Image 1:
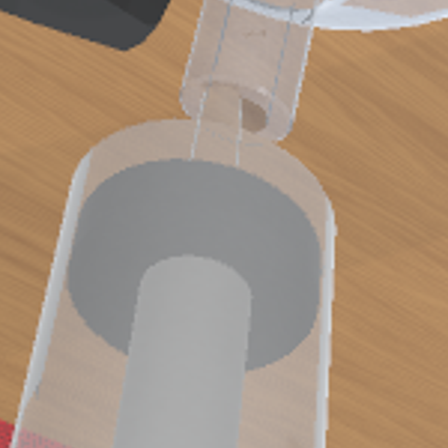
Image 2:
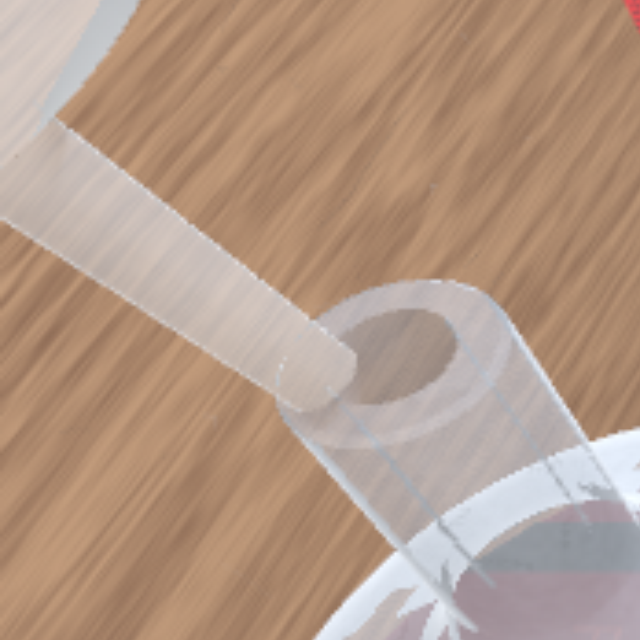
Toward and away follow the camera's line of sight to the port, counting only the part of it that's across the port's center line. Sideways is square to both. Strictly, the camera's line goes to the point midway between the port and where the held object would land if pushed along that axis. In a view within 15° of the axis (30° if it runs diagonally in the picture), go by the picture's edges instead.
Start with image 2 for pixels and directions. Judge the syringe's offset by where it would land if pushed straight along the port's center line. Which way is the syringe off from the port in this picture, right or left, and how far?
Left, 2.9 mm
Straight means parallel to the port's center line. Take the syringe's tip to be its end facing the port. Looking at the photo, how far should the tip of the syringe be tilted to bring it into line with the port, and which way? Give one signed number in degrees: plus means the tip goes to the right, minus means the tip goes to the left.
-15°
